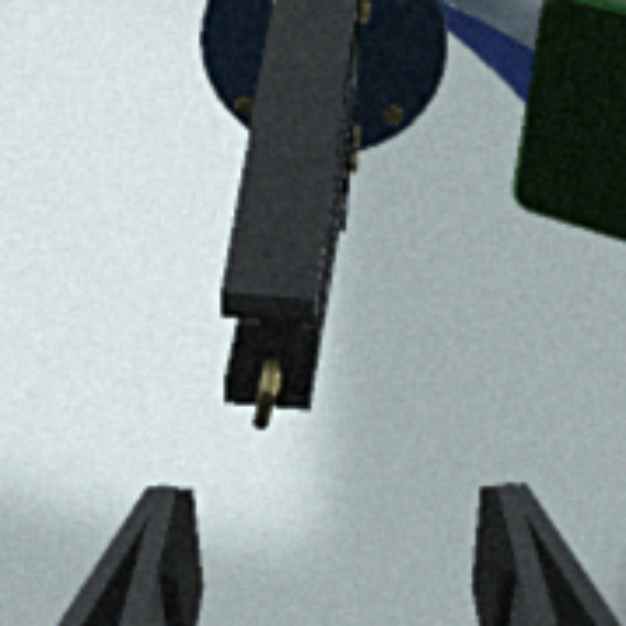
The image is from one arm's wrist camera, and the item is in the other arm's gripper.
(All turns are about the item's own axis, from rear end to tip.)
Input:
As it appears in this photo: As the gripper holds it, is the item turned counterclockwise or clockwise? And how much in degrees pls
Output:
clockwise, 9.6 degrees
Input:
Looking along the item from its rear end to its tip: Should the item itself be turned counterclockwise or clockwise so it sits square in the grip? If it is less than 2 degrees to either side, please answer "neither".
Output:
clockwise
